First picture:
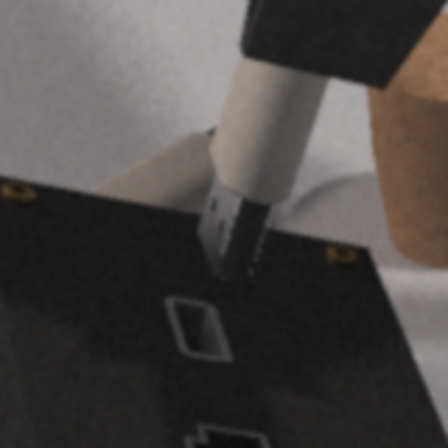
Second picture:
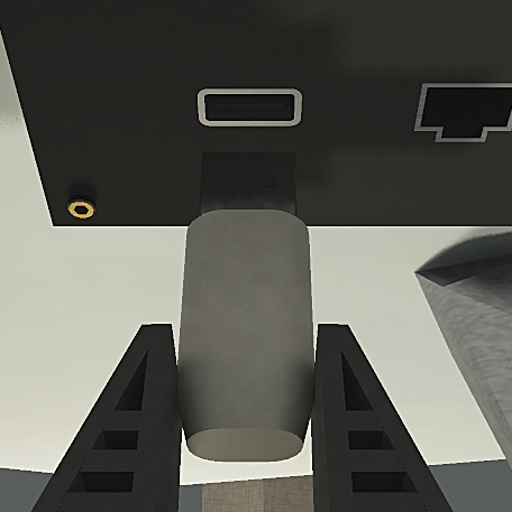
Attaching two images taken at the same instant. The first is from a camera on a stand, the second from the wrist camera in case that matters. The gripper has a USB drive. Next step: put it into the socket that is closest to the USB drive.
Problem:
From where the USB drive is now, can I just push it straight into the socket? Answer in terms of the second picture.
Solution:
Yes. It's lined up and straight, so guide it straight in.
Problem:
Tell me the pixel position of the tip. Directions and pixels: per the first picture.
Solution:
[222, 257]
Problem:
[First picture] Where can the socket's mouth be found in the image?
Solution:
[198, 329]
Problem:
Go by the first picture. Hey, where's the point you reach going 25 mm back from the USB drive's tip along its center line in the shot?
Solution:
[279, 83]
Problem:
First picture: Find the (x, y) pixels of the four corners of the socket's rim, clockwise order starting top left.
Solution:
[171, 300], [208, 307], [225, 358], [187, 352]
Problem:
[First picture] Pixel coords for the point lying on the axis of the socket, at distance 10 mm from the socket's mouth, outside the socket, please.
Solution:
[219, 263]
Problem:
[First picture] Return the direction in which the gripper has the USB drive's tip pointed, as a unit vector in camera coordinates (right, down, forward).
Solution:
[-0.37, 0.78, 0.50]
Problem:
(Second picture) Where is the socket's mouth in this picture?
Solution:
[249, 107]
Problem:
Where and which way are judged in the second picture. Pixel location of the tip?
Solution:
[248, 162]
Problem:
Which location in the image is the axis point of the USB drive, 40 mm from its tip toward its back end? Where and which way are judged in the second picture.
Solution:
[245, 441]
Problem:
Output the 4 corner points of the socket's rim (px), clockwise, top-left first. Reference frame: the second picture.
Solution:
[204, 94], [295, 94], [294, 120], [205, 120]
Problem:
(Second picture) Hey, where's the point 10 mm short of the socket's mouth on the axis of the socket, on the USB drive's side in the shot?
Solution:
[249, 158]
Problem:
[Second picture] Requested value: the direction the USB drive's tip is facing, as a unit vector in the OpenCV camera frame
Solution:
[0.00, -0.77, 0.64]
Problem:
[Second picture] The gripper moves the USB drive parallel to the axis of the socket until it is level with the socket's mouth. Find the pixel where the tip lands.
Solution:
[249, 107]
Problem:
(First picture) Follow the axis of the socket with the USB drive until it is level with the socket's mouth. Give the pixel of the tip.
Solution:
[198, 329]
